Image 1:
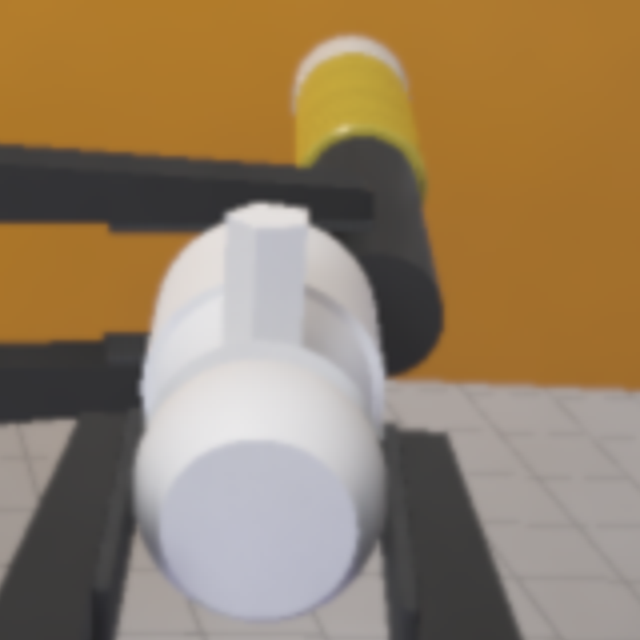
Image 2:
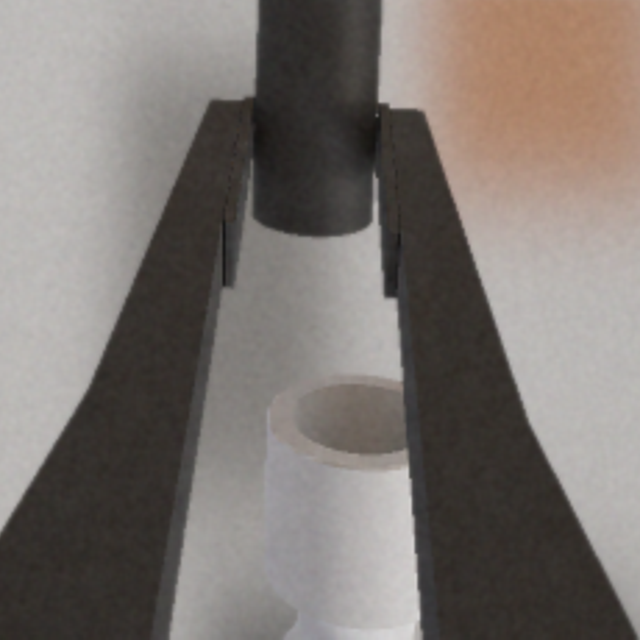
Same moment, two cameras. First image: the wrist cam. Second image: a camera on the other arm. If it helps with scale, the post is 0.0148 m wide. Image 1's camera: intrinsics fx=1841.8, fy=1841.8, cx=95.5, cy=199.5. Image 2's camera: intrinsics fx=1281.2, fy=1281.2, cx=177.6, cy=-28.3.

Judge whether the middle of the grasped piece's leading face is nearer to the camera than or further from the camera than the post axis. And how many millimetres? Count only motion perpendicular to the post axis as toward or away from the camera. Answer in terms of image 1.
7.5 mm nearer
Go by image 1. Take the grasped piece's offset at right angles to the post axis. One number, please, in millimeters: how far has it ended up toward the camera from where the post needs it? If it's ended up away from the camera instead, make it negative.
+7.5 mm
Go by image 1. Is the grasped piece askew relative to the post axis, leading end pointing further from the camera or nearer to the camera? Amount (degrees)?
1.3 degrees further
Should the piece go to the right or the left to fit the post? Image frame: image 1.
It should go to the right.
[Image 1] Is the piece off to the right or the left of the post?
It's off to the left.
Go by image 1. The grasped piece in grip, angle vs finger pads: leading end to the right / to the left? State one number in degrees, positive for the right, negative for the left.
-0.2
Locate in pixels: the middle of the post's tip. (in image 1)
x=376, y=317
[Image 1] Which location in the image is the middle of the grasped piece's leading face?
x=265, y=320
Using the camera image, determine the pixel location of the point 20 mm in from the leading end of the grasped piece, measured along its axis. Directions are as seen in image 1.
x=262, y=396
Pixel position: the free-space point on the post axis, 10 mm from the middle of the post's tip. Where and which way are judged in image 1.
x=380, y=351
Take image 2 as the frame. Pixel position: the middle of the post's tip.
x=311, y=215
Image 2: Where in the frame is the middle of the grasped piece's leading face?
x=361, y=417
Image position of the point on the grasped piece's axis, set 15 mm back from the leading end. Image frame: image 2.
x=358, y=536
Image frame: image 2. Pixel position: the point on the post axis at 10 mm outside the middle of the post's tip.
x=308, y=292
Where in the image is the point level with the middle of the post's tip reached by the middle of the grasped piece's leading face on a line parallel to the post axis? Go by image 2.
x=368, y=256
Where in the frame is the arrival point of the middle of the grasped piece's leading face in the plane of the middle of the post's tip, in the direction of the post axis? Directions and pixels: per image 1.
x=268, y=256
